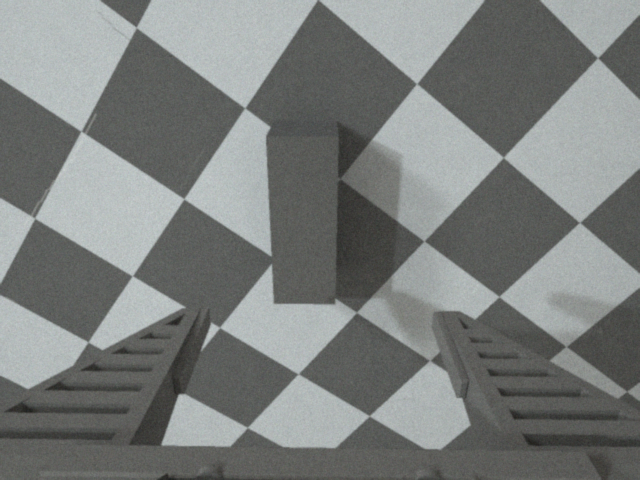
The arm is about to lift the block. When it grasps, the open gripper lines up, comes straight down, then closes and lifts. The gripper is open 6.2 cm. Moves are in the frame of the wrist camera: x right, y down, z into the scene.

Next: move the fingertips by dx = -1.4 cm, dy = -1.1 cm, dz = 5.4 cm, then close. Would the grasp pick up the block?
Yes.

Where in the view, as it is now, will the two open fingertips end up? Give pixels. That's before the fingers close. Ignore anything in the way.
(209, 266) and (364, 268)
